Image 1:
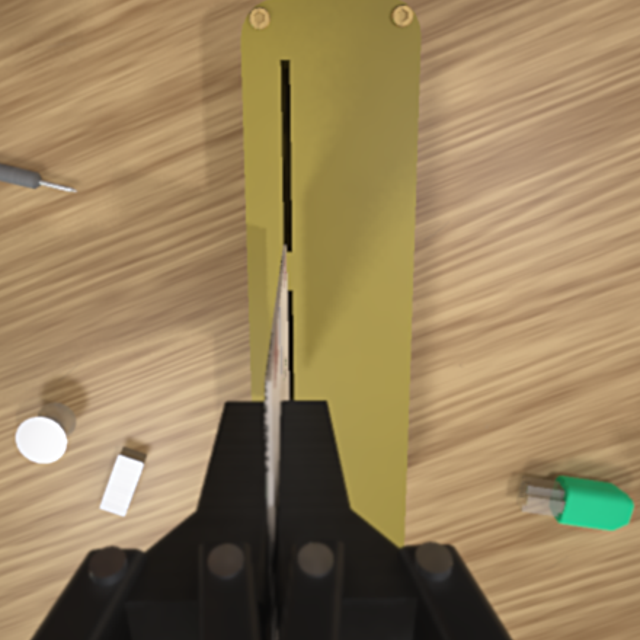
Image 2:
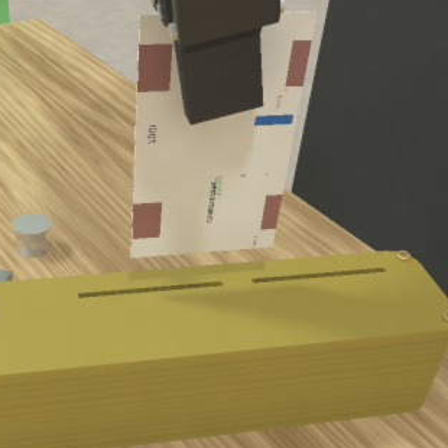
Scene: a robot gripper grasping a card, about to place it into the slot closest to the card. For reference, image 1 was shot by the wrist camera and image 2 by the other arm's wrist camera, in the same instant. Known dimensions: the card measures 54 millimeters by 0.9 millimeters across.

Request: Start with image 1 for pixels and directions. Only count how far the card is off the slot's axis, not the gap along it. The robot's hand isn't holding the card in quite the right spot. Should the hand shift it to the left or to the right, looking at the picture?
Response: It should shift it to the right.
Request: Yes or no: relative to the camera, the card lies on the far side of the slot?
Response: No
